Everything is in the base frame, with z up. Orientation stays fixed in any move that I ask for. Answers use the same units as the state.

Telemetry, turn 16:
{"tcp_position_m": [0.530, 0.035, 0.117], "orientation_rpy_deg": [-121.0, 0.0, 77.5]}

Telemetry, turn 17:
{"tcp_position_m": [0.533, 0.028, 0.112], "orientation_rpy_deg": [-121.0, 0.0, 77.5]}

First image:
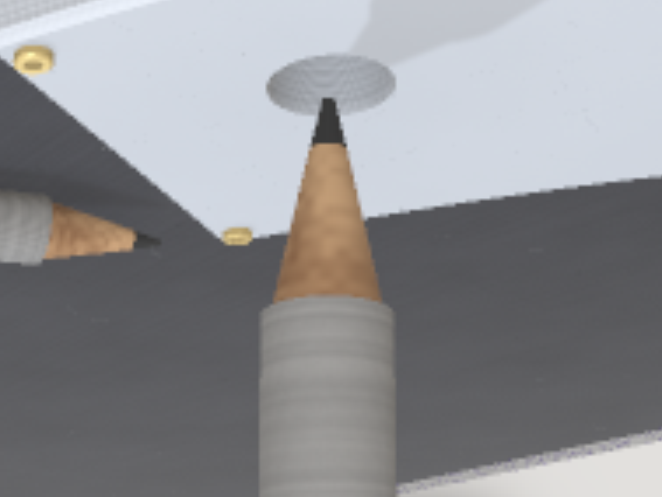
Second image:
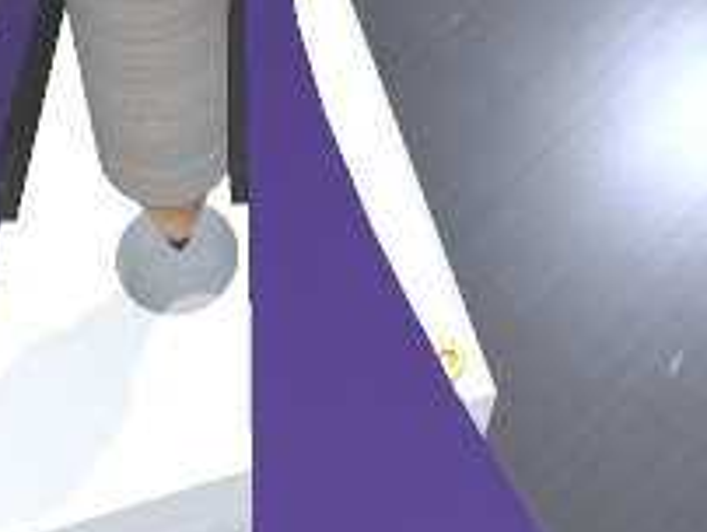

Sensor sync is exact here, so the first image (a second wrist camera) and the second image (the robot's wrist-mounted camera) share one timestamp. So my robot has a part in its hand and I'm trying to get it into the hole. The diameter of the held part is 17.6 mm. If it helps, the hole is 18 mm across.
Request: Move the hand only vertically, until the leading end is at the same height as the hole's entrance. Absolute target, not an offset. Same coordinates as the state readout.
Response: [0.533, 0.028, 0.110]

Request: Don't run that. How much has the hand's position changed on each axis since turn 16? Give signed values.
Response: [0.003, -0.007, -0.005]
